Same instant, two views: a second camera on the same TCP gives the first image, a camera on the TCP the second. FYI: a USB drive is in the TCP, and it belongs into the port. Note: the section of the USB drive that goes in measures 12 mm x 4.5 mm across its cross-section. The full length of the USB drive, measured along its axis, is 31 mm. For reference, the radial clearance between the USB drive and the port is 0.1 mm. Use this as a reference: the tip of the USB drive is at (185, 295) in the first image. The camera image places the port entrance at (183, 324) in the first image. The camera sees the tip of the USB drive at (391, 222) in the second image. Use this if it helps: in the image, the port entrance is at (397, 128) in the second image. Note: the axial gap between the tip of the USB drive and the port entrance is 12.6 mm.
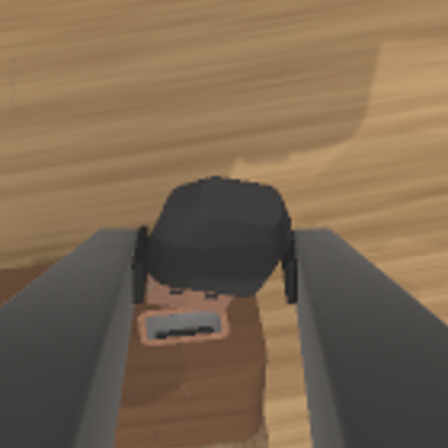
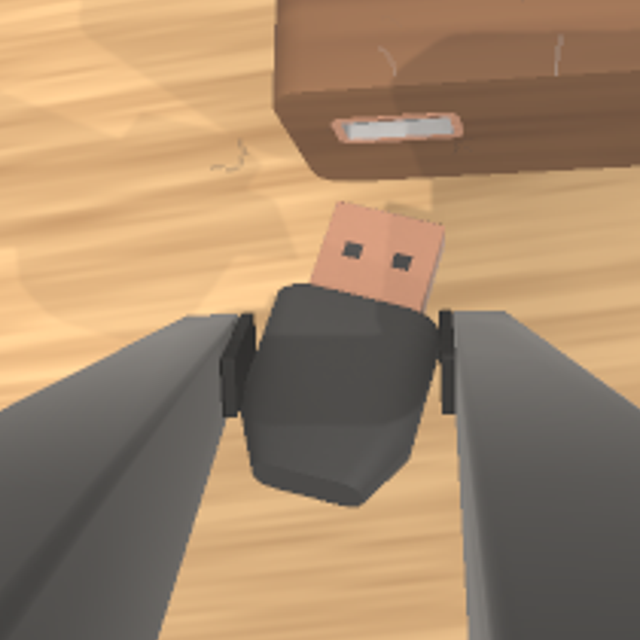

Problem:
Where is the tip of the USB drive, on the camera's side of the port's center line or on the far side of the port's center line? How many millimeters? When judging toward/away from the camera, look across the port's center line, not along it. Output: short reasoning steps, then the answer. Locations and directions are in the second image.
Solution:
The second image: leading end at (391, 222), port at (397, 128)
The first image: leading end at (185, 295), port at (183, 324)
Let g be the gap along the axis, d the offset away from the second image's camera, and s the offset to the right in the second image
s ≈ -0.6 mm
In the second image it looks 10.1 mm out along the axis: 0.92 g + 0.4 d = 10.1
In the first image it looks 4.4 mm out along the axis: 0.59 g + 0.8 d + 0.05 s = 4.4
Solving: g = 12.6 mm, d = -3.8 mm
Answer: Camera's side, 3.8 mm
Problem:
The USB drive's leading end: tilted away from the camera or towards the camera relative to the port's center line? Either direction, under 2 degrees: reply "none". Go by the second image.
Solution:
Away
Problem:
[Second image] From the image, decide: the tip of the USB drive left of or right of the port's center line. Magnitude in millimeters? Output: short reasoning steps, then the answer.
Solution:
Leading end at (391, 222), port at (397, 128)
Gap along the axis ≈ 12.6 mm
Pushed straight in, it lands at (392, 114)
Its miss has a component of 5.6 px left
Scale that way ≈ 8.97 px/mm
Offset = 5.6 / 8.97 = 0.6 mm
Answer: Left, 0.6 mm
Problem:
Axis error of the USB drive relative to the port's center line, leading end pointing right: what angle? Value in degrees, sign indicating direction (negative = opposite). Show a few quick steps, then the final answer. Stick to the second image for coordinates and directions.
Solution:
Leading end at (391, 222)
30 mm back along its center line: (310, 474)
If it were straight, that would be at (389, 501)
The difference has a component of 77.2 px left
At about 10.03 px/mm, that's 77.2 / 10.03 = 7.7 mm
Its tail end leans asin(7.7 / 30) = 15° that way, so its leading end points right
Answer: 15
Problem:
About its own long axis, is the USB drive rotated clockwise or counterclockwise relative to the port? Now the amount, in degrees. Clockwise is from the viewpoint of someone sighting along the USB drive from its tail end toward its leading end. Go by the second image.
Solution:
Clockwise, 8 degrees
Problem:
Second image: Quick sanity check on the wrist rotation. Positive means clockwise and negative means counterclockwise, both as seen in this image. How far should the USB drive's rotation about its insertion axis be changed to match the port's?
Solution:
-8°
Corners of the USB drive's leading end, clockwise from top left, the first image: (148, 277), (223, 288), (222, 314), (146, 303)
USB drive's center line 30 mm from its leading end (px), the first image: (239, 205)
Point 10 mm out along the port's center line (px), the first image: (182, 286)
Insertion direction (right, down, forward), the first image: [-0.01, 0.64, 0.77]
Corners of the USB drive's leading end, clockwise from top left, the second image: (337, 198), (446, 224), (444, 246), (338, 221)
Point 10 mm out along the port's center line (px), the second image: (397, 211)
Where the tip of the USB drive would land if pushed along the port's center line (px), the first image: (186, 343)
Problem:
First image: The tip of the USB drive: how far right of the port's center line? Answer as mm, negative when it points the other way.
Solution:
0.4
